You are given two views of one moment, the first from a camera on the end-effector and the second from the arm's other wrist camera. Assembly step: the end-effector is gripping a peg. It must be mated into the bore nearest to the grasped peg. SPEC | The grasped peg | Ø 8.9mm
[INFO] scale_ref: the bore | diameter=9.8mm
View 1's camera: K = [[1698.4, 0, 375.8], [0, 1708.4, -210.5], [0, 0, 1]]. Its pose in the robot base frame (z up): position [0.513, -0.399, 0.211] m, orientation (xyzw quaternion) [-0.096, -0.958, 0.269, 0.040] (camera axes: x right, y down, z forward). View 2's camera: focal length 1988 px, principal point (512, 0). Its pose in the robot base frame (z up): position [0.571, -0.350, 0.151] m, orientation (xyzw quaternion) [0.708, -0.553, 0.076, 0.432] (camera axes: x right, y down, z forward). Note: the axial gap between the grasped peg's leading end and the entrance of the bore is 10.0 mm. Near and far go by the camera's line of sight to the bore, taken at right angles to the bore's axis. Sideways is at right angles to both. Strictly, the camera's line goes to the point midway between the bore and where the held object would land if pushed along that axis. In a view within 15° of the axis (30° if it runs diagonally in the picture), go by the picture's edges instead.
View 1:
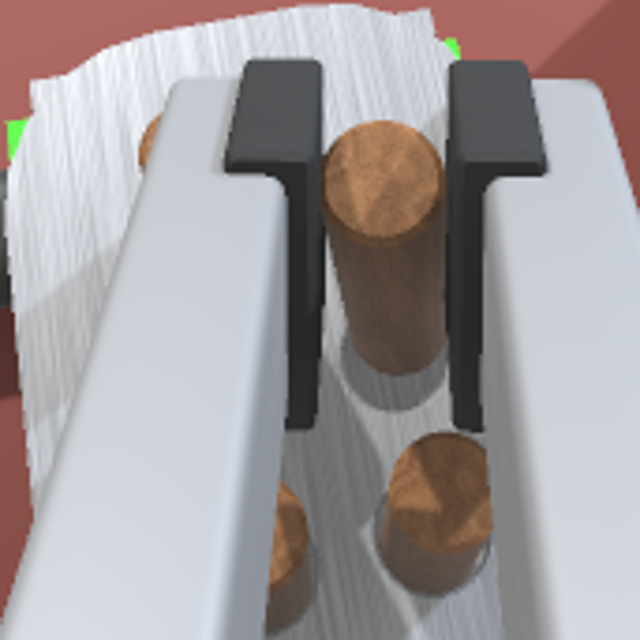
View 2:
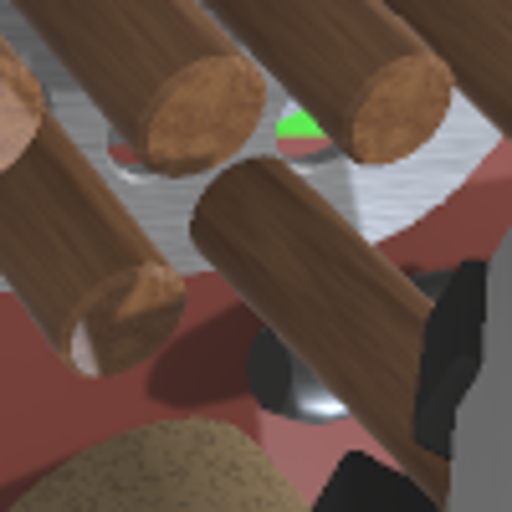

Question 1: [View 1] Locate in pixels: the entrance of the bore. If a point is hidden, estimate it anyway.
(395, 355)

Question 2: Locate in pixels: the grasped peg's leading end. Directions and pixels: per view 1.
(398, 325)

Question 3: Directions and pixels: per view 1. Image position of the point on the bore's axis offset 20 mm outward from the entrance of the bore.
(403, 297)

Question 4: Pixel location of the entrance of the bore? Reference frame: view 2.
(169, 124)

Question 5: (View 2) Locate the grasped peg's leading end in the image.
(239, 203)

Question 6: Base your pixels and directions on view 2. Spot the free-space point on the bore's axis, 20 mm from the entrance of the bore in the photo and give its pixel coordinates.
(310, 290)

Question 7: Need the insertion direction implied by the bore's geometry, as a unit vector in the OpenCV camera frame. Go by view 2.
[-0.59, -0.53, 0.61]

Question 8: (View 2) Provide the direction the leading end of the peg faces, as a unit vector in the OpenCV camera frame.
[-0.62, -0.47, 0.63]

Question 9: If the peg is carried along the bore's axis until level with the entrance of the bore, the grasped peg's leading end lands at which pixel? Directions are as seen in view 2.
(172, 125)

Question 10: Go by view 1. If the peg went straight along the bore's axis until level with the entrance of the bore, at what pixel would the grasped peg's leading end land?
(394, 352)

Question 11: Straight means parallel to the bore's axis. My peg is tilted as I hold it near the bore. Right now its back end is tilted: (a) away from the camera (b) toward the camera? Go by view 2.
b

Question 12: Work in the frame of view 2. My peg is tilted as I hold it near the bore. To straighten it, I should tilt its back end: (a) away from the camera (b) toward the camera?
a

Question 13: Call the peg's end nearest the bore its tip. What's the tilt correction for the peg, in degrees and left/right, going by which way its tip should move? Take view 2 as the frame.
3° right

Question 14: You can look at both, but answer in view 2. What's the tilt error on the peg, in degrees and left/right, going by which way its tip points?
3° left

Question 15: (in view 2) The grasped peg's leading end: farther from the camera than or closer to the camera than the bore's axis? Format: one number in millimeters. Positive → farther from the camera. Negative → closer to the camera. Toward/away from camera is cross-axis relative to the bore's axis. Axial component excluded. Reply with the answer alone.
0

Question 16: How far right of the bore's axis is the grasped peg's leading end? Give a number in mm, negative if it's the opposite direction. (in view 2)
0
